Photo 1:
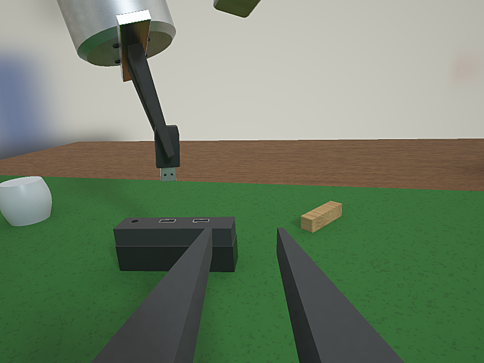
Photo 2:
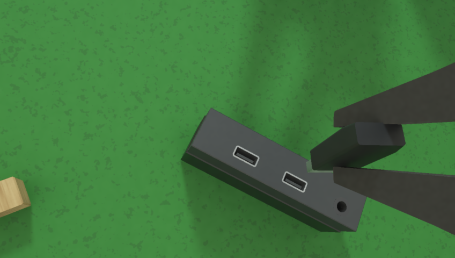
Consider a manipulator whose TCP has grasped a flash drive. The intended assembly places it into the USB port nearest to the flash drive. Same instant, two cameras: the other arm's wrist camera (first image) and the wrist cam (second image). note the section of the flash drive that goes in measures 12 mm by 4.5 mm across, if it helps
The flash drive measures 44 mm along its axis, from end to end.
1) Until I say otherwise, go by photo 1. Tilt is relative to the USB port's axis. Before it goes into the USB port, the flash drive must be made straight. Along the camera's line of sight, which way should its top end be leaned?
Away from the camera
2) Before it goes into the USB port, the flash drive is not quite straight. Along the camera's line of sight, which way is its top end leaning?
Toward the camera
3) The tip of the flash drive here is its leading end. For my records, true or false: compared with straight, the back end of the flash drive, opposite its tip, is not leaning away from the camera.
True
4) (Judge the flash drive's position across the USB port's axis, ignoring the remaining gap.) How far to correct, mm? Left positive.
5.0 mm
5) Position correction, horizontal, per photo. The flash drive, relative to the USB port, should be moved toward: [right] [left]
Left
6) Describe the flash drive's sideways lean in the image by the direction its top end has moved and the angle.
Right, 5°
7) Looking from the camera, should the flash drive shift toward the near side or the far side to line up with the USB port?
Far side
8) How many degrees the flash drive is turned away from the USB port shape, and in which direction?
26° counterclockwise
